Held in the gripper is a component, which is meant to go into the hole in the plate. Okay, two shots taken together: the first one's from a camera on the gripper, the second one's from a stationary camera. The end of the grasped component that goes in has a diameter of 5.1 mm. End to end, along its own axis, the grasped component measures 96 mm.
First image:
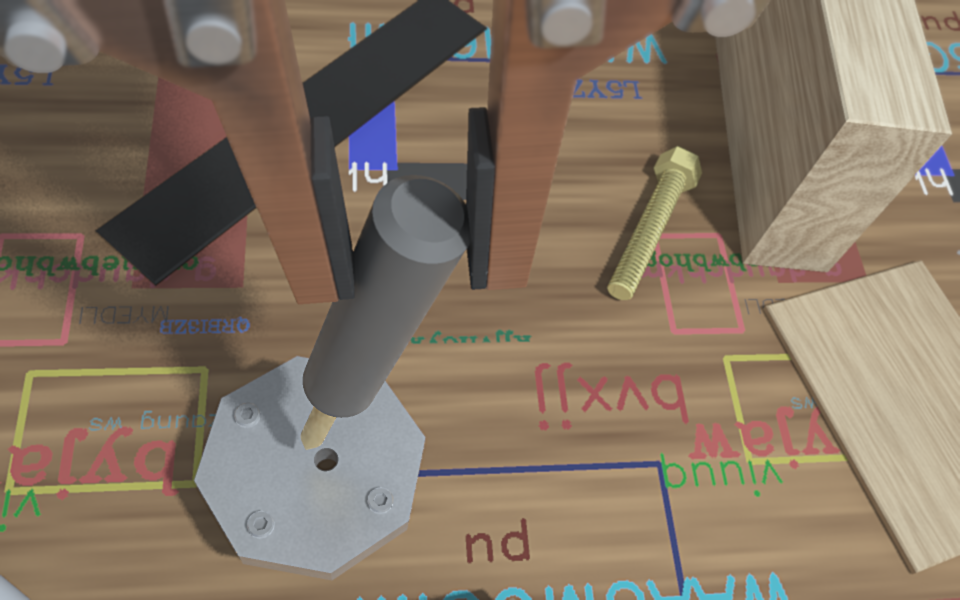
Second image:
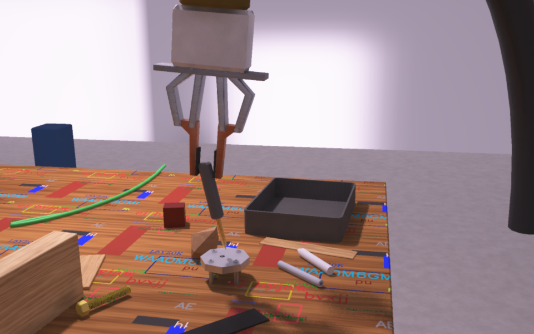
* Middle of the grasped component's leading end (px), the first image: (306, 448)
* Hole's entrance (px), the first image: (326, 459)
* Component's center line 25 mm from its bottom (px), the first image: (327, 407)
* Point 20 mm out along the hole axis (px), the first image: (322, 428)
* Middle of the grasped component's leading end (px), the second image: (225, 249)
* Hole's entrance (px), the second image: (222, 256)
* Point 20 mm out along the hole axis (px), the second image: (221, 238)
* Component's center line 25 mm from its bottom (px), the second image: (220, 227)
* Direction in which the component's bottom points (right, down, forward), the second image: [0.22, 0.96, 0.20]
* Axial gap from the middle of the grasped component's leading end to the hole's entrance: 8 mm
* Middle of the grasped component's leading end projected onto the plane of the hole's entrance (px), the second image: (225, 256)
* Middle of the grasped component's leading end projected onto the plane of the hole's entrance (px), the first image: (308, 460)
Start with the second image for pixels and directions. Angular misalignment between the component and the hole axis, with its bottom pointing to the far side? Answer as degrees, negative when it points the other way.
-4.1
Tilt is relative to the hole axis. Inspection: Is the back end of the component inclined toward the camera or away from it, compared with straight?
The back end is inclined 4.1° away from the camera.
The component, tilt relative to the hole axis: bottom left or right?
Right
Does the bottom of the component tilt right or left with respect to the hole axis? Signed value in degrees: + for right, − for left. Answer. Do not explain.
11.8
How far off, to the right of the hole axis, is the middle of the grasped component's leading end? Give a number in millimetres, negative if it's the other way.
4
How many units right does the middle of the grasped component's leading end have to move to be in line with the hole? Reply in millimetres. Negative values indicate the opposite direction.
-4
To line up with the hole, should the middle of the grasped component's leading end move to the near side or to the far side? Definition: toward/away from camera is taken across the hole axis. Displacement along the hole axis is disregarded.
Far side
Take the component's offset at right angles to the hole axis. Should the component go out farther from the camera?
Yes
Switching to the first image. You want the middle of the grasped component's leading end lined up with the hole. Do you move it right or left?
Right
